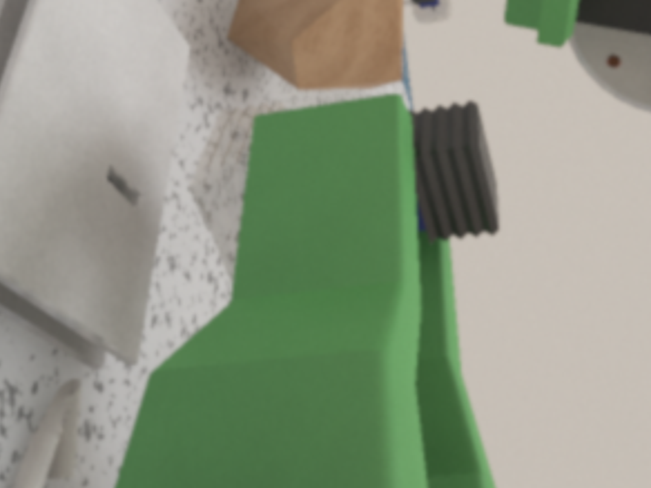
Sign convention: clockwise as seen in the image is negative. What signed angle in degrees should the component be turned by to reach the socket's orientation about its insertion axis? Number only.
24

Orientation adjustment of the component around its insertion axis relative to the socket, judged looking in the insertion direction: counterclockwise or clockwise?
counterclockwise

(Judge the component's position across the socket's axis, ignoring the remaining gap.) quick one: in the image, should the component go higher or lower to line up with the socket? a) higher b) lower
a

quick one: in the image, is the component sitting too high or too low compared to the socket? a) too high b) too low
b

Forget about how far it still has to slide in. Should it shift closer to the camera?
Yes

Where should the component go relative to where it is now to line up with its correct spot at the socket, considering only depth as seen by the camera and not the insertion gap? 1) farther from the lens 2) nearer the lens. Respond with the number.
2

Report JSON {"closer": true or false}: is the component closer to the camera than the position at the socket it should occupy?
{"closer": false}

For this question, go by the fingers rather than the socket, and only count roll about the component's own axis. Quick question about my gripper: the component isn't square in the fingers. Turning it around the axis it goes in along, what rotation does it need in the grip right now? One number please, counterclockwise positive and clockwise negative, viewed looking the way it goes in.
24°

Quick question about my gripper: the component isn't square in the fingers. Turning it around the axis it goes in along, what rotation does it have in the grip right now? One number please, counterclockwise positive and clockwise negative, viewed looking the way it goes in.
-24°
